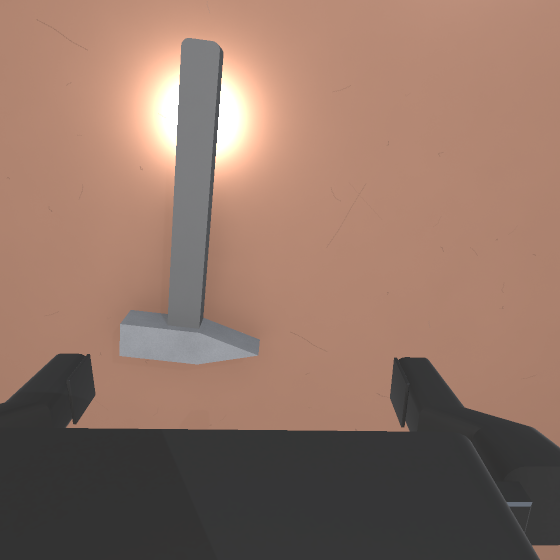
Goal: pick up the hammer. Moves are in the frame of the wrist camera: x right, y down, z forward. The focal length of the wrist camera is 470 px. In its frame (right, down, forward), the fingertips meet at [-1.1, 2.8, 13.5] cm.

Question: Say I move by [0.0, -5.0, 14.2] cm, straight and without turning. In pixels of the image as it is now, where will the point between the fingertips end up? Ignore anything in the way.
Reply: [261, 242]

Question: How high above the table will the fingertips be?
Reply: 0.8 cm

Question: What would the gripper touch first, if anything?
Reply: The hammer

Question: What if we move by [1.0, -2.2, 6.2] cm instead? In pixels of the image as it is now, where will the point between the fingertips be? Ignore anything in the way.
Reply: [278, 293]

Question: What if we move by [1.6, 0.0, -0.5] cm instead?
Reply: [298, 380]

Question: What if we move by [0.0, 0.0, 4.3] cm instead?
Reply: [251, 353]

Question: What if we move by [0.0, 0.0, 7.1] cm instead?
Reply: [255, 343]
